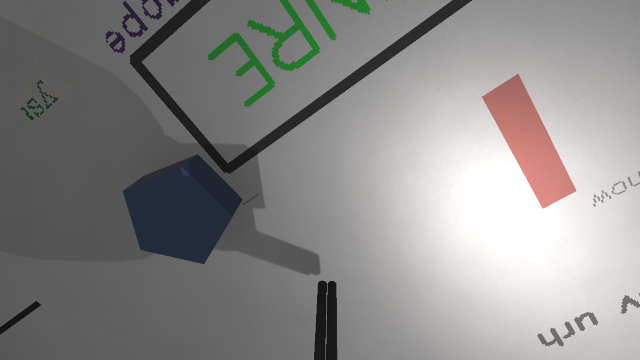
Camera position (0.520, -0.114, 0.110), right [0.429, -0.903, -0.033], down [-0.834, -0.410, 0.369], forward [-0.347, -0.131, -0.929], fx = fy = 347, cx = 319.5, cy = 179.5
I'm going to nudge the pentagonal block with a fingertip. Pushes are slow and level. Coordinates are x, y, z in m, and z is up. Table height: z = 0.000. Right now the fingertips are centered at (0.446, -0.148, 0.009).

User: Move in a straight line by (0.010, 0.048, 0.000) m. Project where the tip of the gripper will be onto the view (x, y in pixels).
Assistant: (210, 213)

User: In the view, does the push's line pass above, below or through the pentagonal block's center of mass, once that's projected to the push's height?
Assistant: Above it

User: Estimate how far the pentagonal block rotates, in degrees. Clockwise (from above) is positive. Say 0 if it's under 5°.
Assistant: -18
